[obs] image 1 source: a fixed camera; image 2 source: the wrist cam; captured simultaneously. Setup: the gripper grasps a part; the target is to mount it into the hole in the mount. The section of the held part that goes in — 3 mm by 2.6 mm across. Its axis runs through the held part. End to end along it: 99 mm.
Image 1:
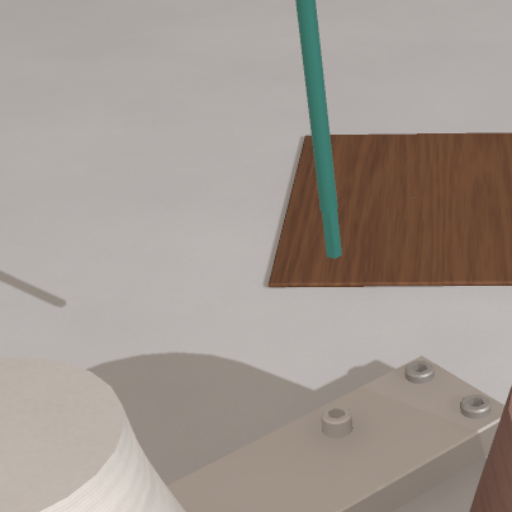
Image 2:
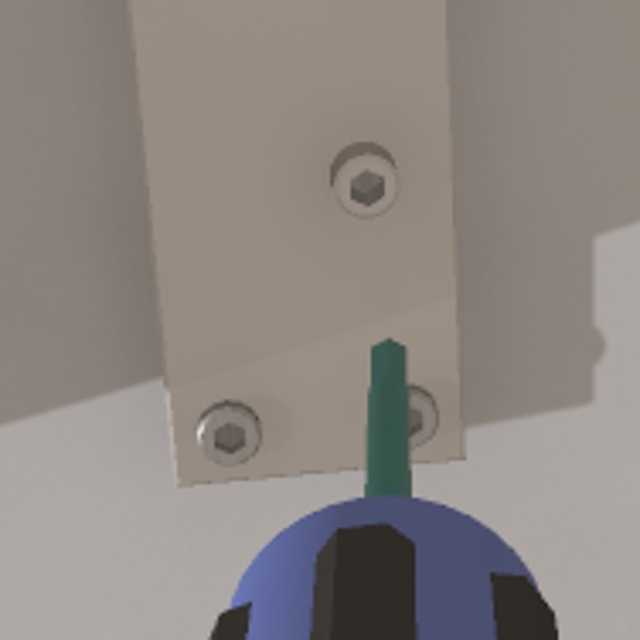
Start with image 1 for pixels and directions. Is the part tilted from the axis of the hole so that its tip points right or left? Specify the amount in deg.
Right, 2°

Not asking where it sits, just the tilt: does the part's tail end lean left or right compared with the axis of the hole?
Left

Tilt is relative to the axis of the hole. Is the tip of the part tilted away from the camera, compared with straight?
Yes

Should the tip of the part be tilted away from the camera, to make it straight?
No

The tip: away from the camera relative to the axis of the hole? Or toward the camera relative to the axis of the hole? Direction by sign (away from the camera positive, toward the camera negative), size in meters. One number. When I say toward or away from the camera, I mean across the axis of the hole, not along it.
-0.0013

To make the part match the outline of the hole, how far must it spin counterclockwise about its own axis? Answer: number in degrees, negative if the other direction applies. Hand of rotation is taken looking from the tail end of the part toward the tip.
+3

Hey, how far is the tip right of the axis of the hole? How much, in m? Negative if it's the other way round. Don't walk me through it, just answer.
+0.0016

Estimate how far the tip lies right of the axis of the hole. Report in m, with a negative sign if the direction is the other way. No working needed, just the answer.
+0.0016
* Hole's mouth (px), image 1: [336, 413]
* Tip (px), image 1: [334, 254]
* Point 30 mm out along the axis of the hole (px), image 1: [326, 275]
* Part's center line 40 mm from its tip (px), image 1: [311, 51]
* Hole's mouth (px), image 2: [367, 188]
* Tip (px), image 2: [388, 356]
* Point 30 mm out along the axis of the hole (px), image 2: [407, 321]
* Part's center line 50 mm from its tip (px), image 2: [387, 605]
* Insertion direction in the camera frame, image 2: [-0.09, -0.52, 0.85]
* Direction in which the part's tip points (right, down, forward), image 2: [0.02, -0.42, 0.91]
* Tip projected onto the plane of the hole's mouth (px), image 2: [344, 196]
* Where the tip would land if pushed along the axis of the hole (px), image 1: [345, 416]
